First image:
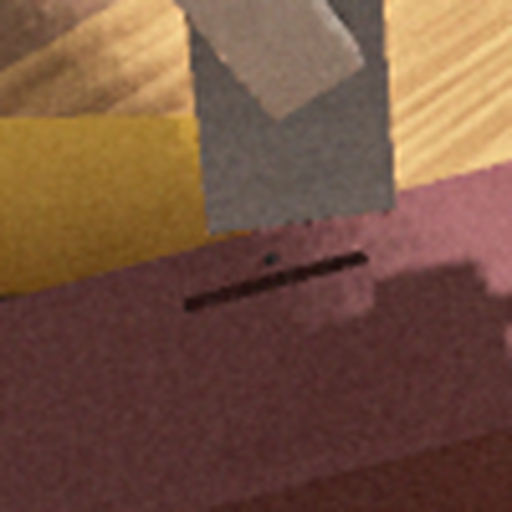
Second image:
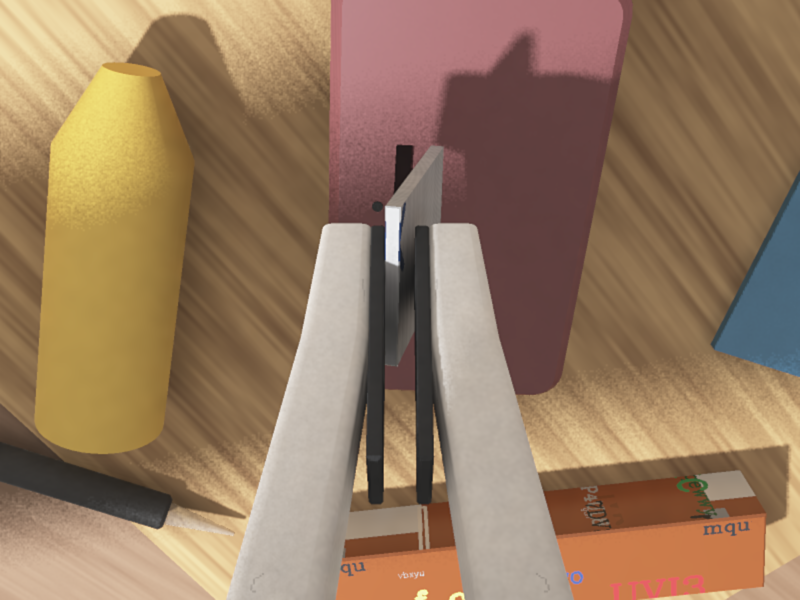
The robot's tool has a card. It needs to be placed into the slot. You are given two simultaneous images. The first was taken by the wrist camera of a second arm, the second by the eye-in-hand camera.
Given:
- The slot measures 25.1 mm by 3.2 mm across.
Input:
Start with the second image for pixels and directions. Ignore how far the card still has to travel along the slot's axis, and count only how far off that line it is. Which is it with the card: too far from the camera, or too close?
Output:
Too close to the camera, 5.7 mm.

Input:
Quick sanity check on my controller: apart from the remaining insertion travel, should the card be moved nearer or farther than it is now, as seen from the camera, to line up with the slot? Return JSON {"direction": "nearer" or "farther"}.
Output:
{"direction": "farther"}

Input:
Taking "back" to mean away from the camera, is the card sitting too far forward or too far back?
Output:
too far forward

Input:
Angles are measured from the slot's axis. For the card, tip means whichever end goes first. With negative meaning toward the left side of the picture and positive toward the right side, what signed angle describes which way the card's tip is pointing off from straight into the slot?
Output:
+12°

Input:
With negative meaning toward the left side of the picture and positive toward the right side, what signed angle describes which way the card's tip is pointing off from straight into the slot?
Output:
+12°

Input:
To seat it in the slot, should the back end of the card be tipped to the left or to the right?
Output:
right

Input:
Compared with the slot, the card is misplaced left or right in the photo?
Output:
Right

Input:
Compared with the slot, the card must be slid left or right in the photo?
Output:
Left

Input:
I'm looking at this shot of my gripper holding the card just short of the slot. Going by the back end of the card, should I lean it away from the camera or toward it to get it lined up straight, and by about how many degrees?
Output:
Away from the camera, 12°

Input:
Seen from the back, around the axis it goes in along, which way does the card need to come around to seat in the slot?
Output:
Clockwise

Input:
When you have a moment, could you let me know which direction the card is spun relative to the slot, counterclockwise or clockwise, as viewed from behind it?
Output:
Counterclockwise

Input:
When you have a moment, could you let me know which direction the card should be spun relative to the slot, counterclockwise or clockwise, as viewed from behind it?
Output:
Clockwise
